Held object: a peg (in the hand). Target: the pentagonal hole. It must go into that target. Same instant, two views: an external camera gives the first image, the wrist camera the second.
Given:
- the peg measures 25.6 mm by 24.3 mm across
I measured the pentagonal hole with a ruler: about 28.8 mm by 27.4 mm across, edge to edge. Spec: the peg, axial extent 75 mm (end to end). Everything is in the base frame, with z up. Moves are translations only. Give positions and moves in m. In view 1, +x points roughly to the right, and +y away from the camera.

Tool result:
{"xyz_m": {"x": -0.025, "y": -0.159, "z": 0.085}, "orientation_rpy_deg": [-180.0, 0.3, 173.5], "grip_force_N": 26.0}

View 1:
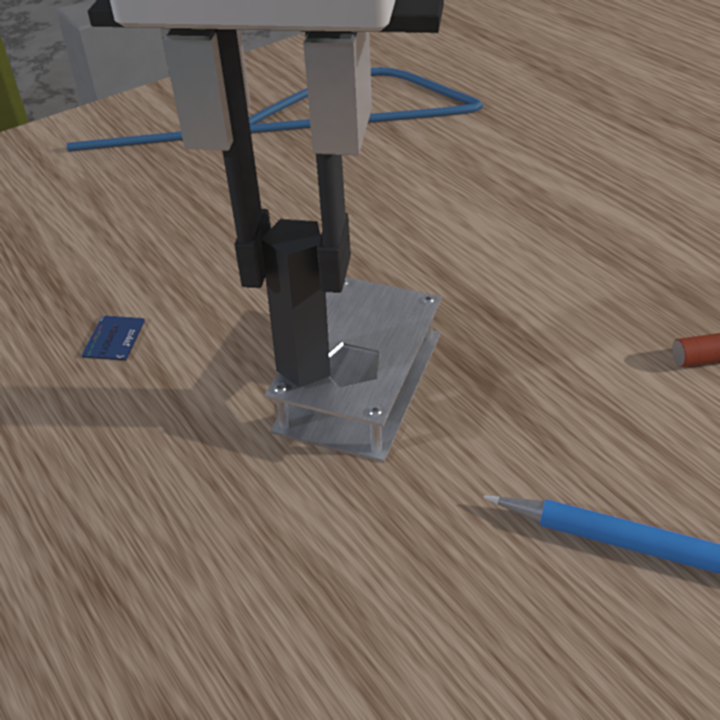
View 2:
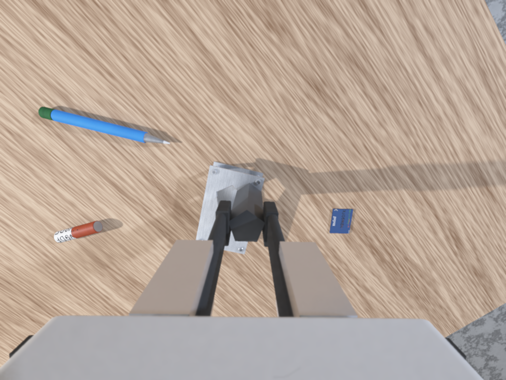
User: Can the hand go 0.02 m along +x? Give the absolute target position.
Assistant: {"x": -0.005, "y": -0.159, "z": 0.085}

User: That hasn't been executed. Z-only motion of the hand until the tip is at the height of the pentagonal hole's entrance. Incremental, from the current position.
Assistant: {"x": 0.000, "y": 0.000, "z": -0.002}
